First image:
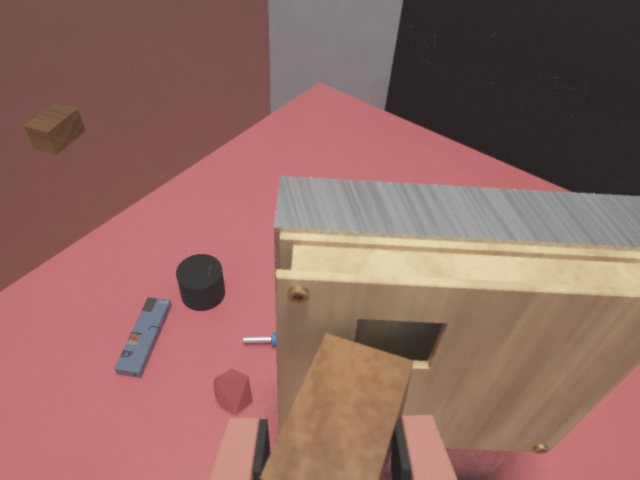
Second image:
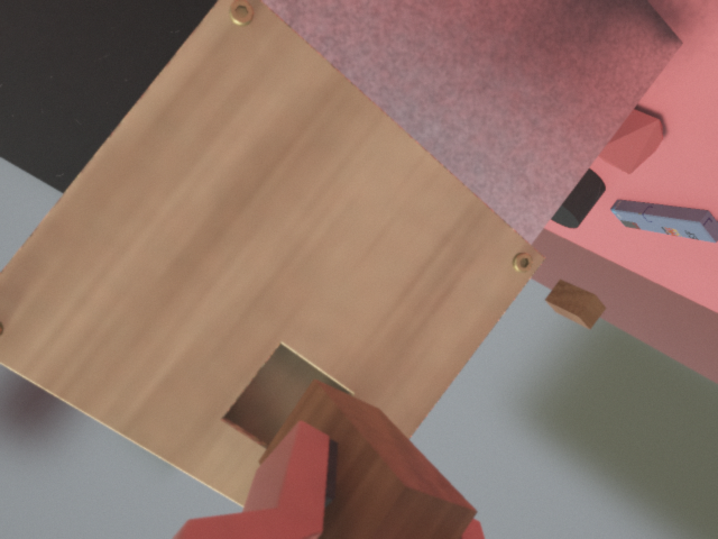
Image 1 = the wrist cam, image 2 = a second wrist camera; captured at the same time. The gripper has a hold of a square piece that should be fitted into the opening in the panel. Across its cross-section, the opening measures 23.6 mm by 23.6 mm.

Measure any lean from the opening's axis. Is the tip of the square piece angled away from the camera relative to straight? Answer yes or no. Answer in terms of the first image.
yes
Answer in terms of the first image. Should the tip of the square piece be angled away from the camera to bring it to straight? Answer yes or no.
no
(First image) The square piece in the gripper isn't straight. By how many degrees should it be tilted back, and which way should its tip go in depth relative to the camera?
4.0°, tip toward the camera
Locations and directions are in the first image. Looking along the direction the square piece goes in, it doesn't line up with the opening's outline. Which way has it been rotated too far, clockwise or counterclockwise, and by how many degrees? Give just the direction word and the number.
counterclockwise 4.7
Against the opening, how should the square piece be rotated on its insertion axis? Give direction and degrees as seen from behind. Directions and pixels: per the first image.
Clockwise 4.7°
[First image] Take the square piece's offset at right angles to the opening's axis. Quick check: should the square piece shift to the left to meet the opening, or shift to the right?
It should shift to the right.
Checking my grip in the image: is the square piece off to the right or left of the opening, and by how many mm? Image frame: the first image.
Left, 8.3 mm
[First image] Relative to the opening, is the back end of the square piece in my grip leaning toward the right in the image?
No
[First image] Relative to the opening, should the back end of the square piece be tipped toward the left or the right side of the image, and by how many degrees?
Toward the right side, 19.7 degrees
